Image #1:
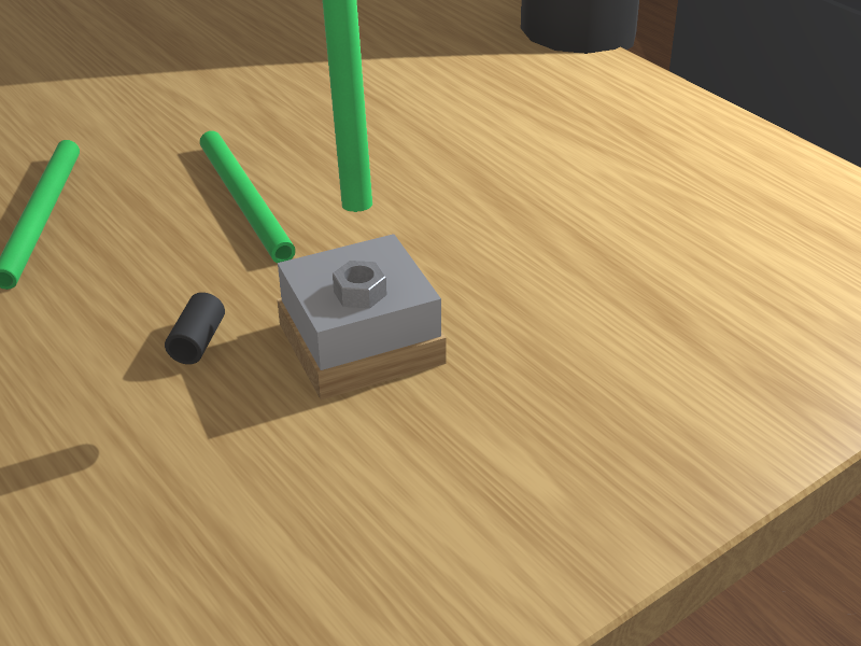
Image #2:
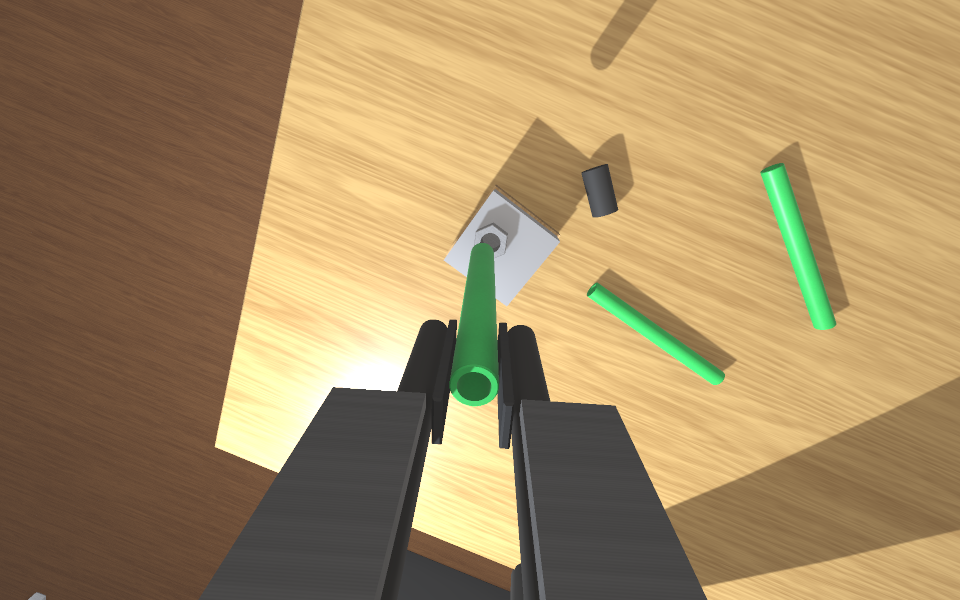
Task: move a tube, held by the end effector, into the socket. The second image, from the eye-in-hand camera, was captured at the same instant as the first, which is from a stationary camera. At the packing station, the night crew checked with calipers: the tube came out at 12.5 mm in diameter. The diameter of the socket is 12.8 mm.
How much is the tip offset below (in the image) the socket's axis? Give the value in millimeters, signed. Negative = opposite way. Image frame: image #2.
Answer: -0.8
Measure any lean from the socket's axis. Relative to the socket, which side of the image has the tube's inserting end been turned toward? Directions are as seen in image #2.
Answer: Left
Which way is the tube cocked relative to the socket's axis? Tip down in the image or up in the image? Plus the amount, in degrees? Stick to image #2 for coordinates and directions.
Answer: up, 4°
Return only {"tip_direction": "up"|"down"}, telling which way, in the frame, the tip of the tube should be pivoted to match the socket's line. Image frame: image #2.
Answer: {"tip_direction": "down"}
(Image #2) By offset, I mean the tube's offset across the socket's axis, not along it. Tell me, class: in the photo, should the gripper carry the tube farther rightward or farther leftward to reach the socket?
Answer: It should carry it farther rightward.
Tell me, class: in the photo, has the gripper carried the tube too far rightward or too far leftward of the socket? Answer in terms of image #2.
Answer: It has carried it too far leftward.
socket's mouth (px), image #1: [359, 274]
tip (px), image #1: [357, 204]
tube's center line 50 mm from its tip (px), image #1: [347, 88]
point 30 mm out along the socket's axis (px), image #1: [355, 215]
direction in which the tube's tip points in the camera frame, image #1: [0.04, 0.83, 0.55]
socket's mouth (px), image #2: [490, 243]
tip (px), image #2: [482, 254]
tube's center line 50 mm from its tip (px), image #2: [480, 286]
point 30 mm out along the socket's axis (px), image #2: [486, 253]
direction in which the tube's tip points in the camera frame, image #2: [0.04, -0.38, 0.92]
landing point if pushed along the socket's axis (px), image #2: [487, 241]
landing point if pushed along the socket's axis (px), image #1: [361, 276]
